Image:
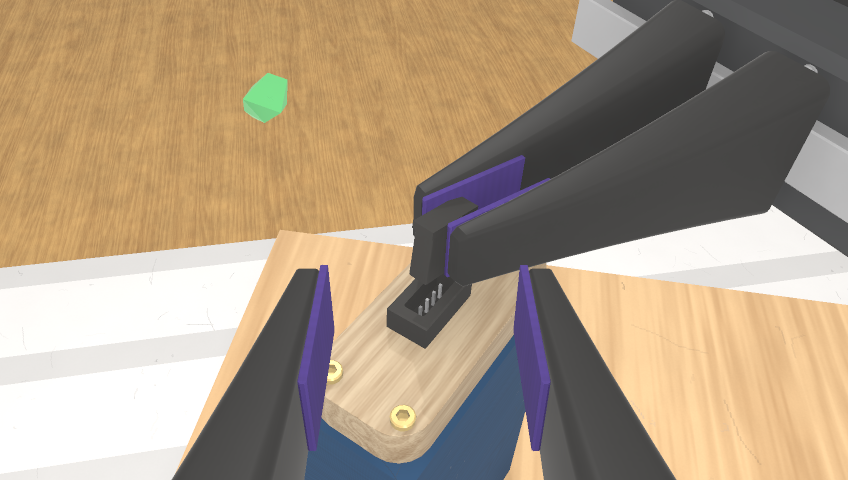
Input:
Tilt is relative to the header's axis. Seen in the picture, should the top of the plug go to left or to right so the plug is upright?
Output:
left

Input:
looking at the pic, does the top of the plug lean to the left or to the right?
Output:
right

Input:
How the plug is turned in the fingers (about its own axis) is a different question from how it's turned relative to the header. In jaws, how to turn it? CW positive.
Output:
+14.5°

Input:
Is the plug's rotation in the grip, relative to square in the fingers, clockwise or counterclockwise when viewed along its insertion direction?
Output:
Counterclockwise

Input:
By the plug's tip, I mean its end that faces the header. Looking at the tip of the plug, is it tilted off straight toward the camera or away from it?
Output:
Toward

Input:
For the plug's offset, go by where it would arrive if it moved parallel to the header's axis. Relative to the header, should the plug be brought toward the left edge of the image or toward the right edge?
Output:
It should be brought toward the left edge.

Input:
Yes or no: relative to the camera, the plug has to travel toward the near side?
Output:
Yes

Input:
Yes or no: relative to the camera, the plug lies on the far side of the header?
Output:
Yes

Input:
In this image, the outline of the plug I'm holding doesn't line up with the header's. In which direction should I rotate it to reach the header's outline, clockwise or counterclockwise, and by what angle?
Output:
Counterclockwise, 7.5°.

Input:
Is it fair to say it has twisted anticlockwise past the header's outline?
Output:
No

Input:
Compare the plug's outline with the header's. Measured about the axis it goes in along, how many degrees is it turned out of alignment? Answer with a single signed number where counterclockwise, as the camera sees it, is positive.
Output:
-7.5 degrees
